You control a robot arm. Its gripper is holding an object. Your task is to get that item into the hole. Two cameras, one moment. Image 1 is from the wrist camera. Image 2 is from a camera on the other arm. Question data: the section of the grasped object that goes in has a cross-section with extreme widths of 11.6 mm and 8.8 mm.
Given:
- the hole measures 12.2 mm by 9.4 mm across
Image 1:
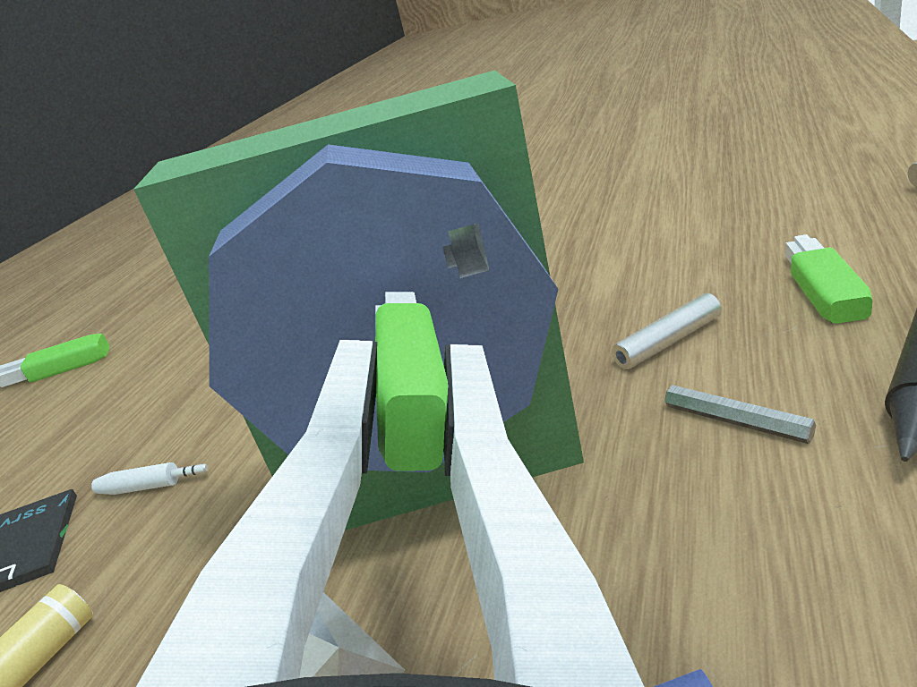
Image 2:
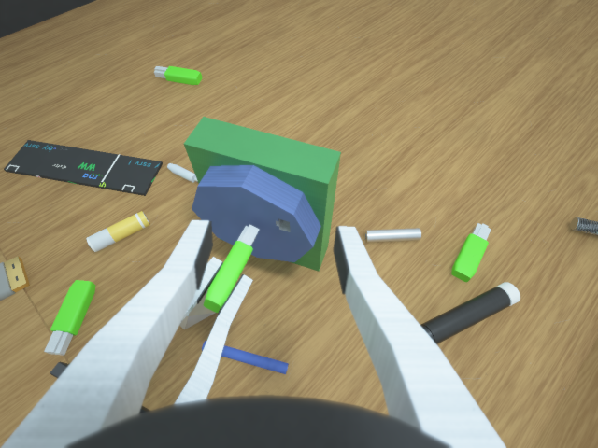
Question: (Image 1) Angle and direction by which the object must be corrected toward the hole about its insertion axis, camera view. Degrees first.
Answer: 17° counterclockwise
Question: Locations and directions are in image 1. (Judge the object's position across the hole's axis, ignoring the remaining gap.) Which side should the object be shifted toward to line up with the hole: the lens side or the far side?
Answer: the lens side
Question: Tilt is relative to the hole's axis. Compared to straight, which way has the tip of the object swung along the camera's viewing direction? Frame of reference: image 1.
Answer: Away from the camera
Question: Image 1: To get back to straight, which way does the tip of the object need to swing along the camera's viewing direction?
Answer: Toward the camera
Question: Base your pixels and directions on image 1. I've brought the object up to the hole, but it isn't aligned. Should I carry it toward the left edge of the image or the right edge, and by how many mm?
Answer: The right edge, 19.9 mm
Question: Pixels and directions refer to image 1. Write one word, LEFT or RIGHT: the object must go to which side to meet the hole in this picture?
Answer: RIGHT
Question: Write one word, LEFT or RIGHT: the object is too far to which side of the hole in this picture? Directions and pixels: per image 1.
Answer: LEFT
